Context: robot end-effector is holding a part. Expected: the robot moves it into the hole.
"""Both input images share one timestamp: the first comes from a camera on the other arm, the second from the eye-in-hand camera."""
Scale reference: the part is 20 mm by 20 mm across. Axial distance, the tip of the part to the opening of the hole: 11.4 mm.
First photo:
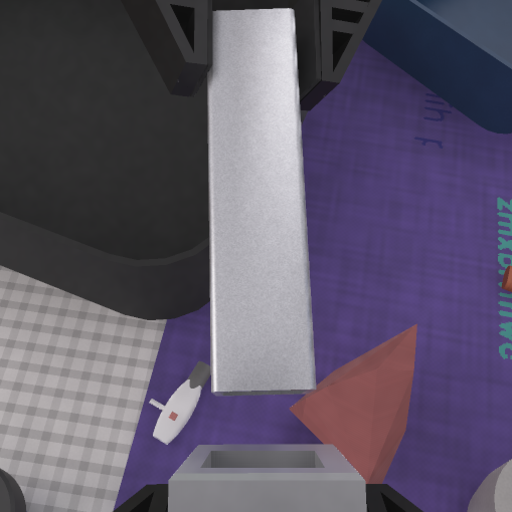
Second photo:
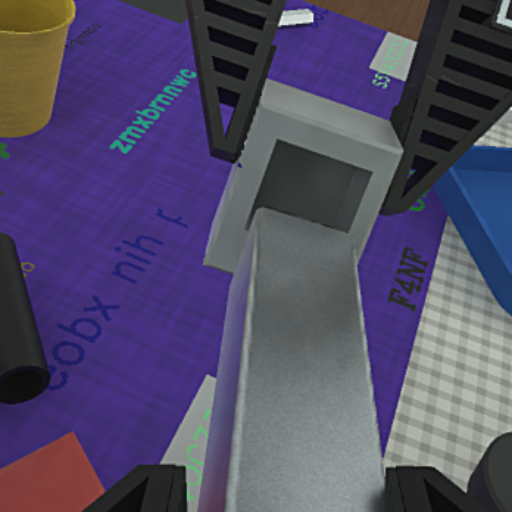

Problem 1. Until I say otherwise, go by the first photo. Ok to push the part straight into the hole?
Not yet. Tilt the part's rear end 5° toward the viewer, pivoting on its tip. Shift the part 9.9 mm toward the viewer. Then slide it straight in.
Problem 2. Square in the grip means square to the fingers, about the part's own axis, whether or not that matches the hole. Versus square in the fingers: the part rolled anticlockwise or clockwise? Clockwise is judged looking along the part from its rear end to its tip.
Clockwise
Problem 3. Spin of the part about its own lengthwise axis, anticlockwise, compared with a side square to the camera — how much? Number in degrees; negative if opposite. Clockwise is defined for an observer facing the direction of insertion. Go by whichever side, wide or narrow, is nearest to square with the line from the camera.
1
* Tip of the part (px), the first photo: (262, 392)
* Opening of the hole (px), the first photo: (262, 458)
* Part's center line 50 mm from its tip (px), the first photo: (254, 166)
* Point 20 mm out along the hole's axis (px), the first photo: (260, 348)
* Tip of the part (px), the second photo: (290, 264)
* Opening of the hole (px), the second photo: (307, 200)
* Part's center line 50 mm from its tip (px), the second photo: (288, 429)
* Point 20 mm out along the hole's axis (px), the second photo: (310, 236)
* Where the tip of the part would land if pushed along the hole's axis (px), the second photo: (290, 243)
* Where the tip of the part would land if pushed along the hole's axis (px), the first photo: (263, 451)
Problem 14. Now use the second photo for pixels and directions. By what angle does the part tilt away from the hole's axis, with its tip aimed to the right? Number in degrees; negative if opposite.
1
